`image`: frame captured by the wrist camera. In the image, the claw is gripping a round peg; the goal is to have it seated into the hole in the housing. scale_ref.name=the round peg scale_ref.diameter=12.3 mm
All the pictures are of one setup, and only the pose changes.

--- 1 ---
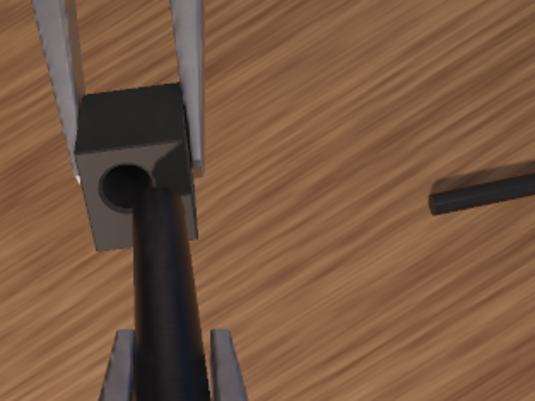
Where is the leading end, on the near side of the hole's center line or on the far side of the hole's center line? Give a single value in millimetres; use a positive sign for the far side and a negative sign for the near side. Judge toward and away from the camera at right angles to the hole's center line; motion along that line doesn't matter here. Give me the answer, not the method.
-0.8
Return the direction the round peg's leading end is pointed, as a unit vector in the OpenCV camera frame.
[-0.05, -0.52, 0.85]
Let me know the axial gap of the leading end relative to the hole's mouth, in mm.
10.9 mm

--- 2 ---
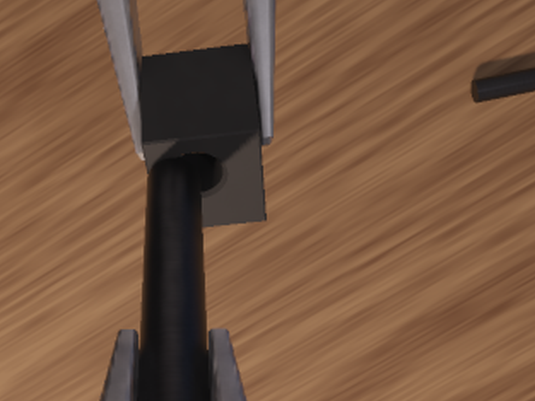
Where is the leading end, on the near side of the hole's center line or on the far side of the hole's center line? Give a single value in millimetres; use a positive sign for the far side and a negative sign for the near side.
-0.6
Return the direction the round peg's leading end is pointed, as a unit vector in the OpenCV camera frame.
[0.00, -0.63, 0.77]
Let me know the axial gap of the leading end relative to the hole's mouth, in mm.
2.0 mm

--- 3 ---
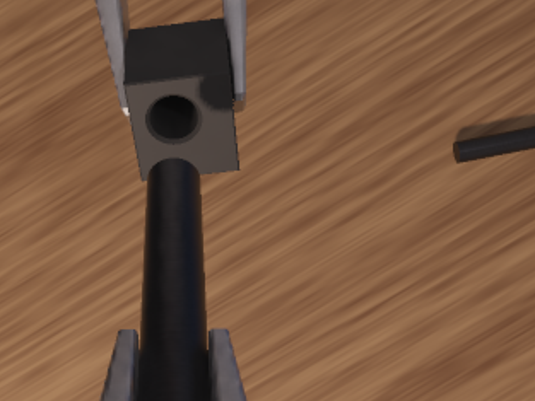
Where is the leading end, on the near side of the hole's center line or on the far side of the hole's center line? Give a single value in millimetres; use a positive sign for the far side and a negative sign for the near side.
0.0
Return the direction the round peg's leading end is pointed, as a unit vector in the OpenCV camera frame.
[0.00, -0.63, 0.77]
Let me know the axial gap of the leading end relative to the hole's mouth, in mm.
28.7 mm

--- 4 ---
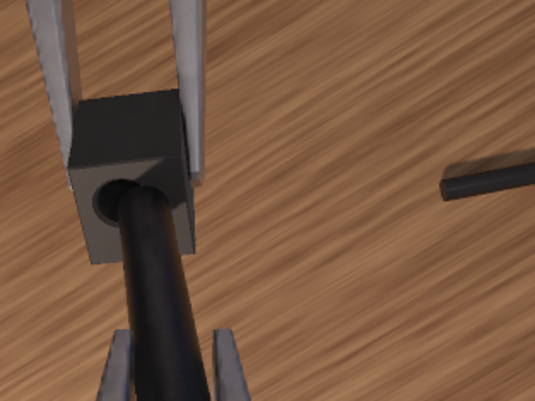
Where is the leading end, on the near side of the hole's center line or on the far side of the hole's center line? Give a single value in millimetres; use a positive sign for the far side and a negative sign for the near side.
-1.3
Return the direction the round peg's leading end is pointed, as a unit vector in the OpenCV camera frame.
[-0.10, -0.52, 0.85]
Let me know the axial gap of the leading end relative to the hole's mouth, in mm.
3.5 mm
